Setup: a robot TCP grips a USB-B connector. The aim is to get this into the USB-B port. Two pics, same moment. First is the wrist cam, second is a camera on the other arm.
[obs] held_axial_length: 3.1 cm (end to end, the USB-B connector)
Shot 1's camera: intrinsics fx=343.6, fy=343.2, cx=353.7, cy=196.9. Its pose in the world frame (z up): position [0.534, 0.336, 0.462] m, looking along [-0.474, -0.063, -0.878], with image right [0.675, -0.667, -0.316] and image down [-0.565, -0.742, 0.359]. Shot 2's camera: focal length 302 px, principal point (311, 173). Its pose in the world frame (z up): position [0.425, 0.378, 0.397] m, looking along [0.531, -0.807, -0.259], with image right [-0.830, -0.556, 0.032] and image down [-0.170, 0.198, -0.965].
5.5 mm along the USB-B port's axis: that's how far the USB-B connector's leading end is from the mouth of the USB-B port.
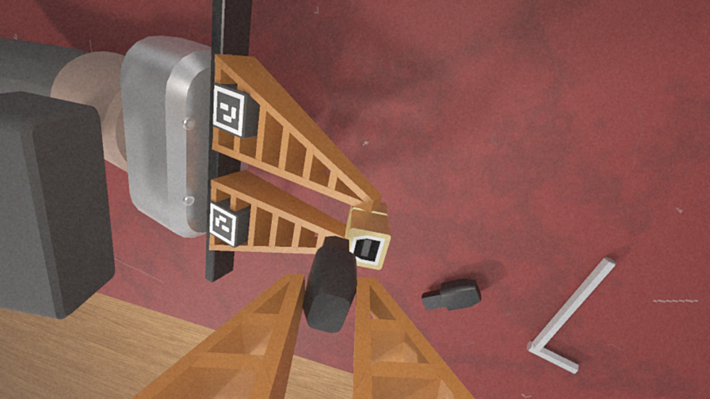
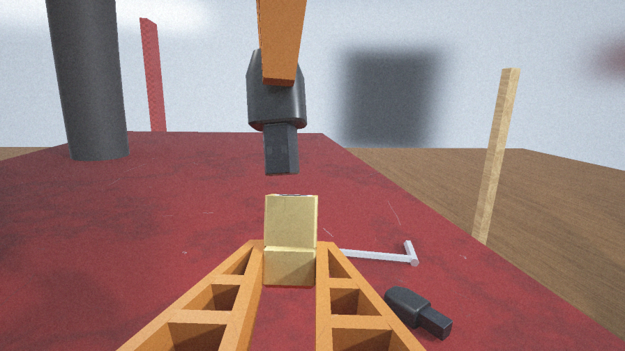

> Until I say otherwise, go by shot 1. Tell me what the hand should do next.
Swing the USB-B connector's tail end 2° left and 5° to the far side, pivoting on its leading end. Twist it 6° counterclockwise, as seen from its tail end. Move the USB-B connector 10.2 mm right and 3.8 mm to the far side. Then slide it straight in.
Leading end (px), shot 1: (334, 247)
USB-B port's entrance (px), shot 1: (366, 249)
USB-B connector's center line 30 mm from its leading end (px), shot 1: (328, 312)
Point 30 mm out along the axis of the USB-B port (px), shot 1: (366, 318)
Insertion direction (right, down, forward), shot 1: [0.03, -0.43, 0.90]
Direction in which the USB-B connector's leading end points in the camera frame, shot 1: [-0.01, -0.35, 0.94]
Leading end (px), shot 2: (281, 174)
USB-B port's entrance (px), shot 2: (293, 195)
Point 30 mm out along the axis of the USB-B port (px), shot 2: (296, 90)
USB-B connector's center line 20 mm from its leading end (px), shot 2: (276, 95)
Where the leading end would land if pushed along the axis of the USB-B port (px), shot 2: (280, 196)
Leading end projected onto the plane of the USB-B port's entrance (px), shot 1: (335, 237)
